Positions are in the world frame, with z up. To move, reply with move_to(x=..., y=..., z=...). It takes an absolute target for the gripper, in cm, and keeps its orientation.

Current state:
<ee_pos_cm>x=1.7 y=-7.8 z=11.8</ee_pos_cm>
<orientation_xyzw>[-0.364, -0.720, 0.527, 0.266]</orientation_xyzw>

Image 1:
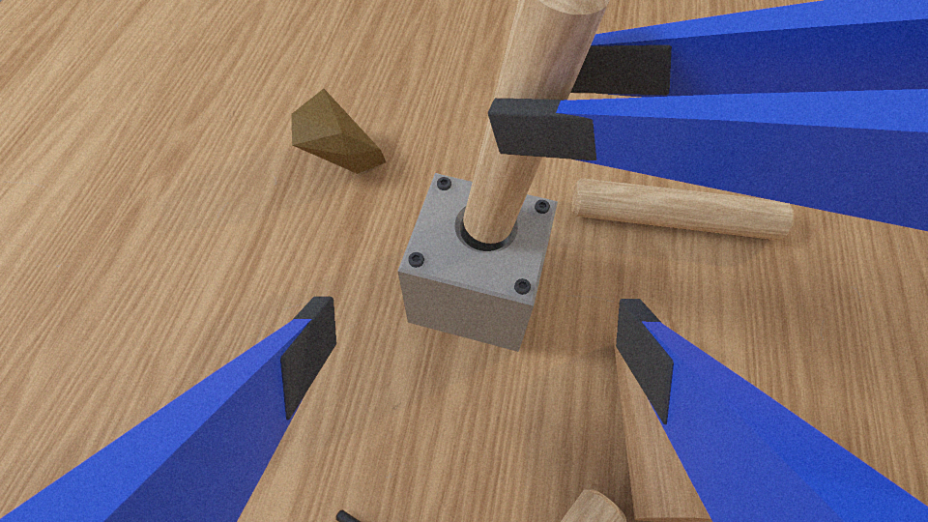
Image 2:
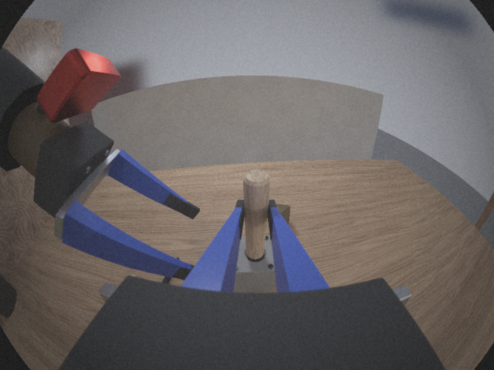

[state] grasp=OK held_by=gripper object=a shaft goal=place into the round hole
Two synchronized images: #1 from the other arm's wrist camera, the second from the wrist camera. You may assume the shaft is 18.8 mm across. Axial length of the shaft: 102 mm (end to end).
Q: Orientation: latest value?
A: [-0.364, -0.720, 0.527, 0.266]
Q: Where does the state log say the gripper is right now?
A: x=1.7 y=-7.8 z=11.8
